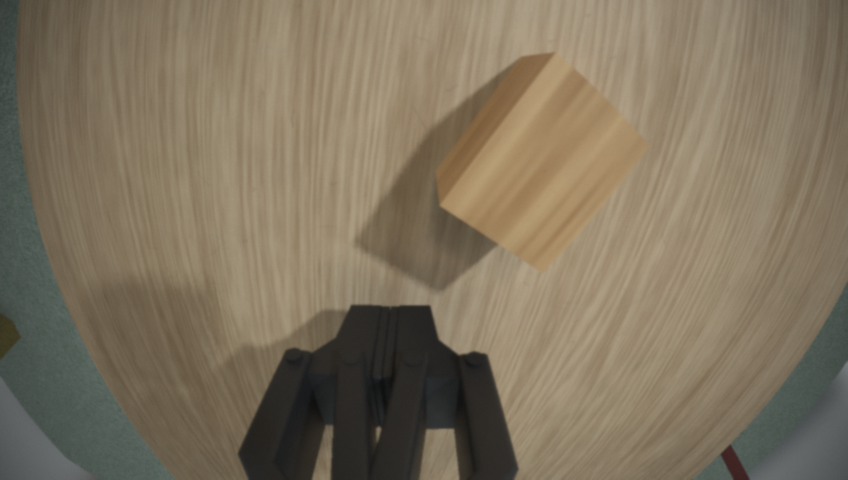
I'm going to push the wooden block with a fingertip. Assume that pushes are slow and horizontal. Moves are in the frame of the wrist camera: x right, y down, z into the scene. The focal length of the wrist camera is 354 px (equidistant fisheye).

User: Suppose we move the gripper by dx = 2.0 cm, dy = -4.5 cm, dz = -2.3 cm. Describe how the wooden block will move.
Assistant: It slides, and turns clockwise by about 10° (seen from above).

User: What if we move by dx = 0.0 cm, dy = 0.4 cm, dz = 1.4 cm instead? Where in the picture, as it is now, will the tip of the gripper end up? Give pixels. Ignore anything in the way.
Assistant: (395, 334)

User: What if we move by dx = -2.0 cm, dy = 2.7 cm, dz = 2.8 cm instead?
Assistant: (352, 375)

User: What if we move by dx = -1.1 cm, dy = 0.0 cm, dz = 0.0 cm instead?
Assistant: (359, 332)
